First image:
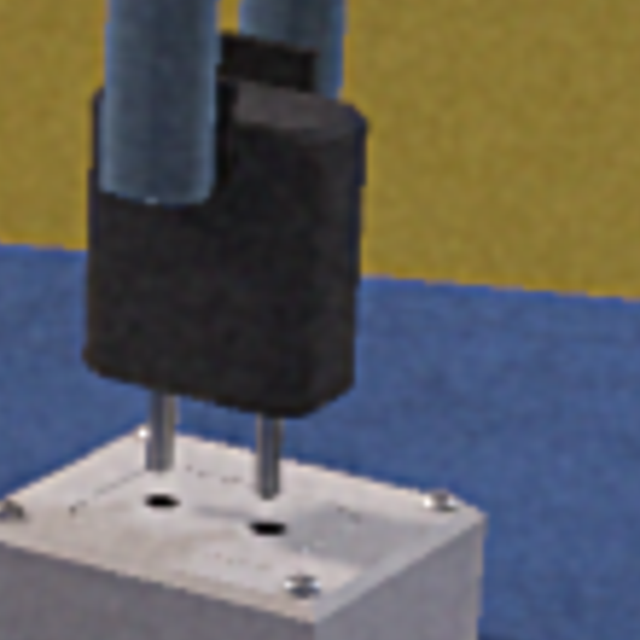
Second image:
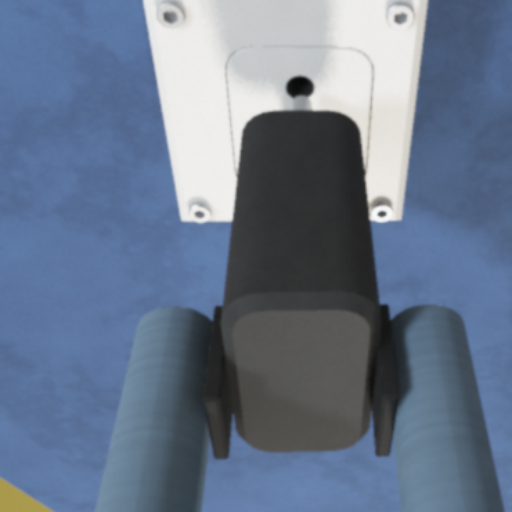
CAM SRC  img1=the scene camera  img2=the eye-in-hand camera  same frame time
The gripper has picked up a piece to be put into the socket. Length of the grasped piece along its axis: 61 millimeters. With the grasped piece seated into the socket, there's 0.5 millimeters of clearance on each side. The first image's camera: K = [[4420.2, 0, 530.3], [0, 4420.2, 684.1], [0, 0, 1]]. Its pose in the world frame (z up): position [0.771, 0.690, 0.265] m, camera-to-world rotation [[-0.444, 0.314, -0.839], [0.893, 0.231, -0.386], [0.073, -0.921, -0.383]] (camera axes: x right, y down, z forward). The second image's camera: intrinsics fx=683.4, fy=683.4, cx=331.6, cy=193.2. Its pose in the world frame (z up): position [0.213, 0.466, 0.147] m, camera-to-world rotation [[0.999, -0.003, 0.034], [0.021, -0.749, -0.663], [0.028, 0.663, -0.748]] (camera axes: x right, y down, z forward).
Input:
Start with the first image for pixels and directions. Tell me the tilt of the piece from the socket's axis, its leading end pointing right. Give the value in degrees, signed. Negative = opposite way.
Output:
0
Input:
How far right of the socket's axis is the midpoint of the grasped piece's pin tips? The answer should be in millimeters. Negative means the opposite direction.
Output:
0
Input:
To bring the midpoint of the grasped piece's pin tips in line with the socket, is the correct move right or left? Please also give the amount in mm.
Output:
0 mm
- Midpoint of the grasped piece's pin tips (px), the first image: (213, 482)
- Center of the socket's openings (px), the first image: (213, 514)
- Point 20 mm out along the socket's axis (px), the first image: (219, 392)
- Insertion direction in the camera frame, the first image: [-0.07, 0.92, 0.38]
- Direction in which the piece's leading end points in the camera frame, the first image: [-0.07, 0.92, 0.39]
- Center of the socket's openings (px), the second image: (300, 124)
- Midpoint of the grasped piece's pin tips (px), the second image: (302, 140)
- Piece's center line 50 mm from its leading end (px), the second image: (302, 328)
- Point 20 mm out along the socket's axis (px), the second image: (299, 183)
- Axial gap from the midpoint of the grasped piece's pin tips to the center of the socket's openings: 5 mm
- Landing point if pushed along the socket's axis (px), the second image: (302, 125)
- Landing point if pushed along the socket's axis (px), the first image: (211, 515)
